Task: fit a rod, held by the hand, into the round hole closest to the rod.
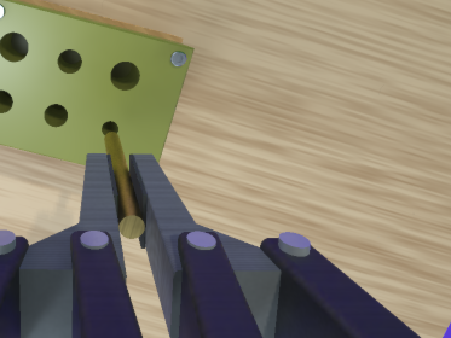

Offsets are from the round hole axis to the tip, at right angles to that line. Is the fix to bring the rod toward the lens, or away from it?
Away from the lens, 4 mm.
